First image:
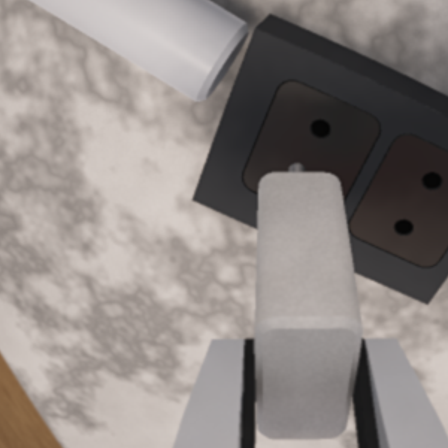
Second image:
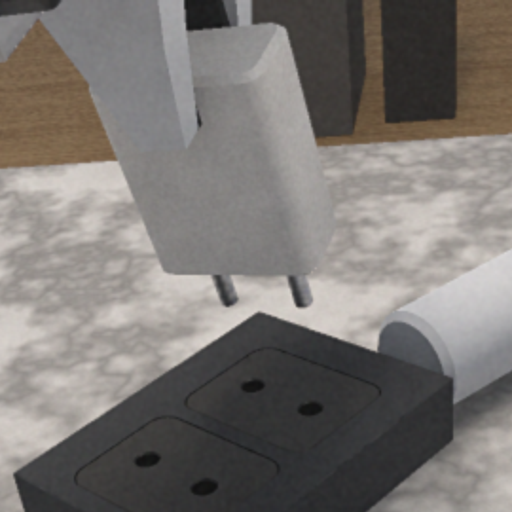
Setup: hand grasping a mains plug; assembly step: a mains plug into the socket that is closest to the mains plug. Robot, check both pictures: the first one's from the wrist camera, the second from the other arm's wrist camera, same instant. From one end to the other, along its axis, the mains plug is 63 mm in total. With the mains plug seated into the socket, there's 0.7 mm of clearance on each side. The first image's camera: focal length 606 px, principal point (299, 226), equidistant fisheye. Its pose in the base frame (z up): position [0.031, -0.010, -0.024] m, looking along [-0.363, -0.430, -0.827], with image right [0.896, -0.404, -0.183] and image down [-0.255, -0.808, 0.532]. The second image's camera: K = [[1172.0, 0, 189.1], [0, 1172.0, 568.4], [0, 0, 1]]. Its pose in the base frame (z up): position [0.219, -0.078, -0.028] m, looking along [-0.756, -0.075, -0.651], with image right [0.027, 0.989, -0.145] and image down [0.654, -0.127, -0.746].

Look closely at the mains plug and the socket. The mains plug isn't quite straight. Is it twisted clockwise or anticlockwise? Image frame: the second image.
anticlockwise
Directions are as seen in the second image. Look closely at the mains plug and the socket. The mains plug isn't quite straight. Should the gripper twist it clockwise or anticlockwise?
clockwise
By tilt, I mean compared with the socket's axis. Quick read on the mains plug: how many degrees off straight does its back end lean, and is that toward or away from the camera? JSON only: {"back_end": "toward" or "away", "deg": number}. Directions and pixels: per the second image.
{"back_end": "toward", "deg": 10}
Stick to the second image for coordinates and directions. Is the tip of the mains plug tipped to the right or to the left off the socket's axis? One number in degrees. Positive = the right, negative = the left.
10
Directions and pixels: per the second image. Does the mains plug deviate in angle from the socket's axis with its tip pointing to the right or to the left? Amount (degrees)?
right, 10°
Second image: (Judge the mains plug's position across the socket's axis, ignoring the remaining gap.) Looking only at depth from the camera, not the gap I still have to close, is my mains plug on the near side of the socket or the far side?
It's on the near side.
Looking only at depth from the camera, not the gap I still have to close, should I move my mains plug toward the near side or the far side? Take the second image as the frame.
Toward the far side.
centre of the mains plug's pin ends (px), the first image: (295, 199)
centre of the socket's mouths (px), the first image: (308, 154)
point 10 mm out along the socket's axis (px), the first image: (302, 169)
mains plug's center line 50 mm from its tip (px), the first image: (303, 341)
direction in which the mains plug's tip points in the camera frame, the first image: [-0.03, -0.61, 0.79]
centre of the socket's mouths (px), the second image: (281, 396)
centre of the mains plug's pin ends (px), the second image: (266, 302)
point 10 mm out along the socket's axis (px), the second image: (277, 361)
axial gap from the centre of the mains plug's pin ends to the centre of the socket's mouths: 26.7 mm
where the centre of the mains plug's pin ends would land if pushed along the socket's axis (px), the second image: (277, 399)
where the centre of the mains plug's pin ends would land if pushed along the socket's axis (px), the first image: (312, 156)
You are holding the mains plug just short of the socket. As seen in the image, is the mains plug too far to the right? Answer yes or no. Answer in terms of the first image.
Yes
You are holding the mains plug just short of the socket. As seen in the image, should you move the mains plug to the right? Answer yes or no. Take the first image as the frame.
No
